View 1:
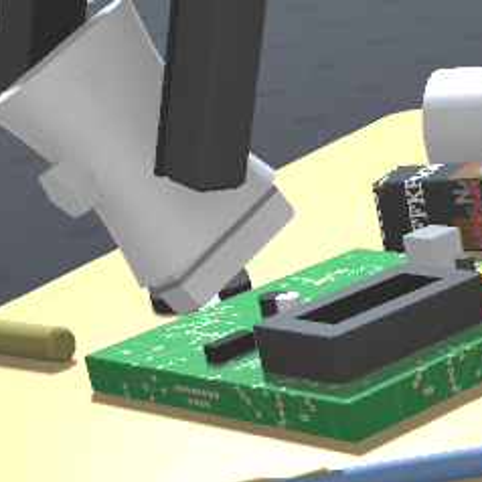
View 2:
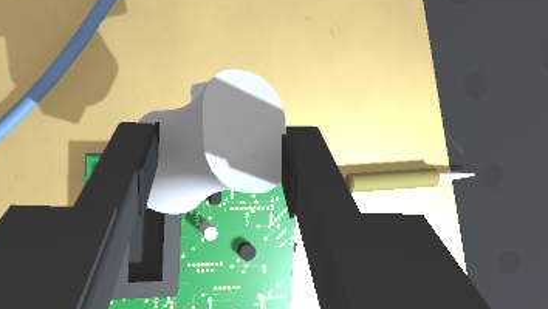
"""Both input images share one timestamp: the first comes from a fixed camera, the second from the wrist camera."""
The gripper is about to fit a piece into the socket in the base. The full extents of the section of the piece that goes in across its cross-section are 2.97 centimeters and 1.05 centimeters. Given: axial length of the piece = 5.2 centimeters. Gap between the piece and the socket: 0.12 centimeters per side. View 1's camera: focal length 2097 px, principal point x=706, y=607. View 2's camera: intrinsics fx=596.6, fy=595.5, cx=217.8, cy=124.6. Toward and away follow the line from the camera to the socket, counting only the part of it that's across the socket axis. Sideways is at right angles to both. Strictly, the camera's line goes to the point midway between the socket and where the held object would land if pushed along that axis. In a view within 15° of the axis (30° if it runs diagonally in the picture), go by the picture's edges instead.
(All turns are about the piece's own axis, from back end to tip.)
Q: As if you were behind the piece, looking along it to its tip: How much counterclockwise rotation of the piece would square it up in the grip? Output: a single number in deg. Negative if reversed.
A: -3.4
